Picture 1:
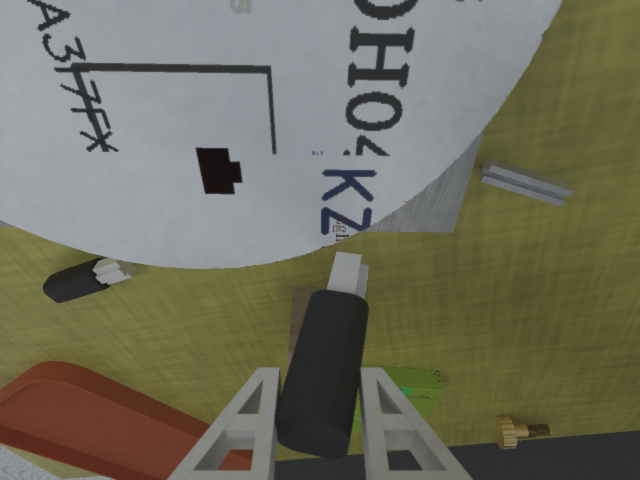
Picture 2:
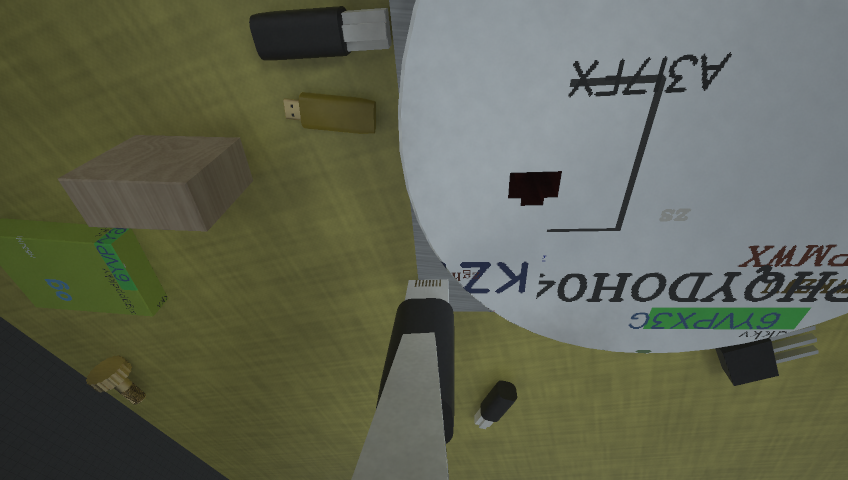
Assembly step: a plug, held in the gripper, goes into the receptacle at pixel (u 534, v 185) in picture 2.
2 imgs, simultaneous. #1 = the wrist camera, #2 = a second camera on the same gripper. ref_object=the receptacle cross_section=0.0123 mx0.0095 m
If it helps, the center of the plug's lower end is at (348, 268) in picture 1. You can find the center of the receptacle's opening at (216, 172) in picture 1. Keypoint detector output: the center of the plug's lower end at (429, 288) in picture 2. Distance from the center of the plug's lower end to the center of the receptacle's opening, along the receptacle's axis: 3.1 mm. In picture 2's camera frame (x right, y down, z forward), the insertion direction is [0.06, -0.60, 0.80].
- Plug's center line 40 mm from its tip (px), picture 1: (317, 408)
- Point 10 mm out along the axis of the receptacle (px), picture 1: (206, 196)
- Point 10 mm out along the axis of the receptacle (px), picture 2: (541, 206)
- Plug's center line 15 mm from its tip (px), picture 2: (425, 319)
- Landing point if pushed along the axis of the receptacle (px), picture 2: (429, 281)
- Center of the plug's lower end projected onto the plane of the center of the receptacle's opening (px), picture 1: (347, 260)
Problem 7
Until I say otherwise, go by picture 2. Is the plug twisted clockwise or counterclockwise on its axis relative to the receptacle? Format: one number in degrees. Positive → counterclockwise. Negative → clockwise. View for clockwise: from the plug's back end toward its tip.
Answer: 1
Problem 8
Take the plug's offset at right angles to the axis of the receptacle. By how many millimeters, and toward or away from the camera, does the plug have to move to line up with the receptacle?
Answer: 29.8 mm toward the camera.
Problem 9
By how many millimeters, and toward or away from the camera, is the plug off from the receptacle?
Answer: 29.8 mm away from the camera.
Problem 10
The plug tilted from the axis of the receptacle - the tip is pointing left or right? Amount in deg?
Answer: Left, 1 degree
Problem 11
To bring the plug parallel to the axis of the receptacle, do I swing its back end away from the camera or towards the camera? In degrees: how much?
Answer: Away, 12 degrees
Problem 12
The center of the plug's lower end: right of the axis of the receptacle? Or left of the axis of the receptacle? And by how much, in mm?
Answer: Left, 30.1 mm
